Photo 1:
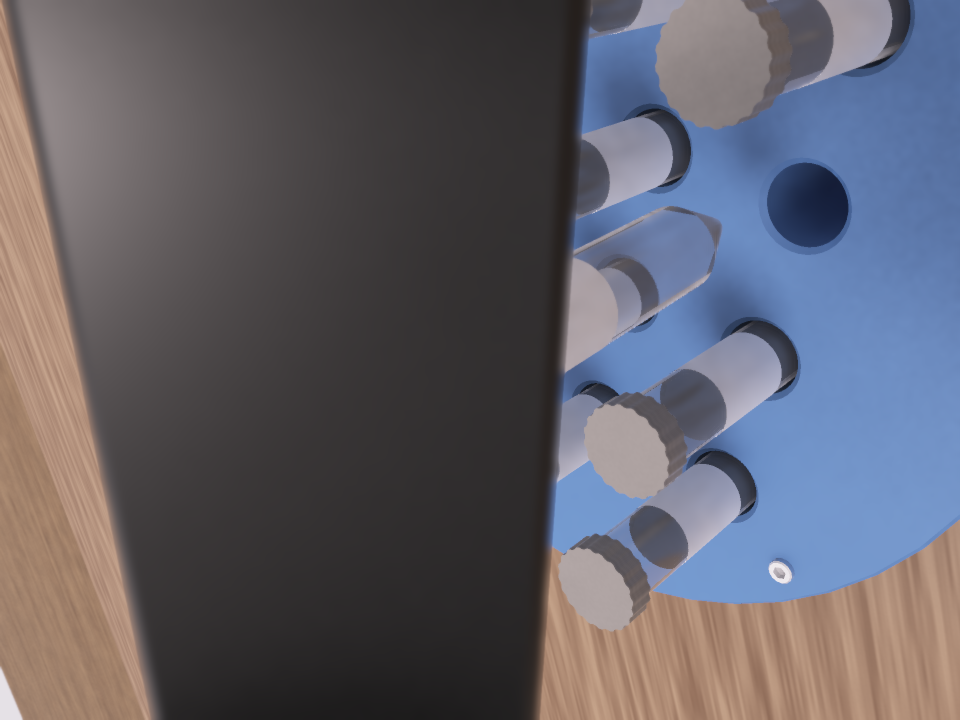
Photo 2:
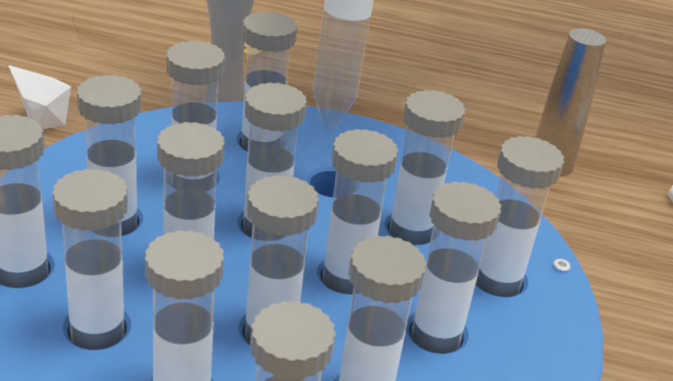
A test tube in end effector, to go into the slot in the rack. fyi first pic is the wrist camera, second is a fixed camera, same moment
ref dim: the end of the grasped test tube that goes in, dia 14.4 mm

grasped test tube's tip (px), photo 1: (713, 227)
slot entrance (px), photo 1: (803, 207)
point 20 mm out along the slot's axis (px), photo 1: (749, 235)
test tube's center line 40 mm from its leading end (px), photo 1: (580, 302)
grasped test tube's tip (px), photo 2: (329, 128)
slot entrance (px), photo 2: (333, 181)
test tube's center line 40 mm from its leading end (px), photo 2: (346, 14)
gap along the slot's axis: 23.8 mm
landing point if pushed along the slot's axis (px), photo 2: (322, 186)
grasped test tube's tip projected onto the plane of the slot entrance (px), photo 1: (779, 194)

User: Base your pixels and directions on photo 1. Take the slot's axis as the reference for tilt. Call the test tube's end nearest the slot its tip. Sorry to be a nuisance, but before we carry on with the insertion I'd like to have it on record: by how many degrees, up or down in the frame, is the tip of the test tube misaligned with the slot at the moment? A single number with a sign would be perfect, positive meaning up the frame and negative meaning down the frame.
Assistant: +2°

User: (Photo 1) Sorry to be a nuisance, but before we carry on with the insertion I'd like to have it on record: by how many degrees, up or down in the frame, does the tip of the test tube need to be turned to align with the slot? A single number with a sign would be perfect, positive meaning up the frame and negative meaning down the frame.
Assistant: -2°

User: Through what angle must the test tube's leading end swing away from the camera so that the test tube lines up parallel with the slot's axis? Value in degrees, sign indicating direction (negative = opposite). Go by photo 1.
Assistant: -3

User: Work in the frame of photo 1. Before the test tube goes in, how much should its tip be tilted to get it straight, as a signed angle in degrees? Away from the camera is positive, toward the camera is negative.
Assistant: -3°

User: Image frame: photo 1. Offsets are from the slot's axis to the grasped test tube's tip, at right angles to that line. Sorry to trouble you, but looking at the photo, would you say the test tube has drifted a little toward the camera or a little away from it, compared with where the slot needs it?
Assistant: away

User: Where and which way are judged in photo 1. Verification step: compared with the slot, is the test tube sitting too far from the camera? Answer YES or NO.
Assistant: YES

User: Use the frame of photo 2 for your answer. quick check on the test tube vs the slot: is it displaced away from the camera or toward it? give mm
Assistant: toward the camera, 3.8 mm

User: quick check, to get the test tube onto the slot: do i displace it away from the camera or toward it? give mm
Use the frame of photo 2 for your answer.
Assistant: away from the camera, 3.8 mm
